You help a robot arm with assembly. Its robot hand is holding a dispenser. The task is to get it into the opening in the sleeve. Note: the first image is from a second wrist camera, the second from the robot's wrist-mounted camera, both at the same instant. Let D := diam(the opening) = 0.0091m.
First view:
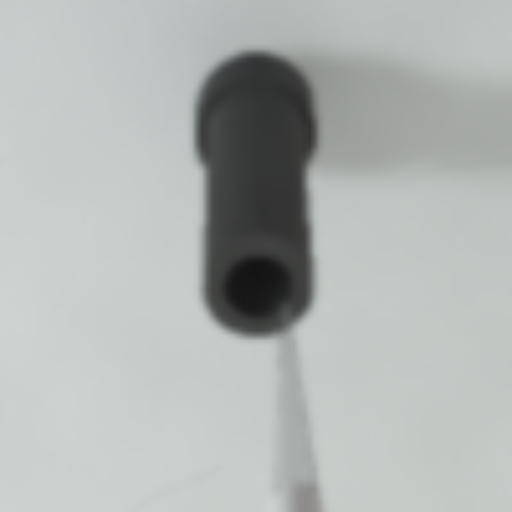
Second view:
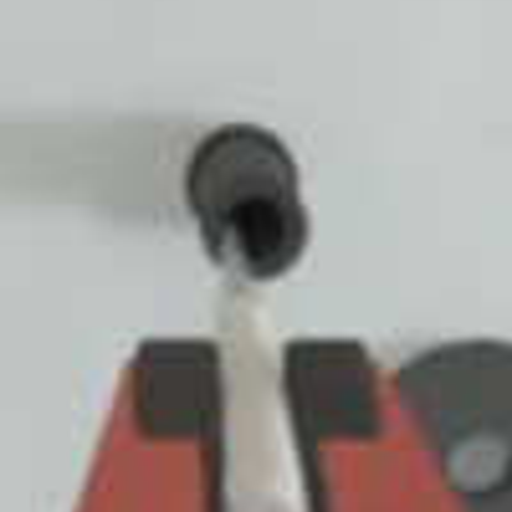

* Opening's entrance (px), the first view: [258, 287]
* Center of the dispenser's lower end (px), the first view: [286, 306]
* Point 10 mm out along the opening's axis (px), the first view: [259, 324]
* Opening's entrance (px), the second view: [254, 229]
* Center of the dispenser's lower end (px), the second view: [229, 229]
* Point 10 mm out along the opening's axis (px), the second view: [257, 240]
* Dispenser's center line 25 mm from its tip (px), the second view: [235, 271]
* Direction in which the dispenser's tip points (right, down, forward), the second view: [0.03, -0.29, 0.96]
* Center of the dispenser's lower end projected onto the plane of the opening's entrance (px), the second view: [229, 224]
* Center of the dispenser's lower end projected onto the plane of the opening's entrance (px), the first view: [285, 291]
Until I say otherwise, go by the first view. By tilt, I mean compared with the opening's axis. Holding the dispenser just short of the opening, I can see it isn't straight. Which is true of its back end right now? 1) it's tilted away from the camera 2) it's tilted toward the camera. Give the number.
2
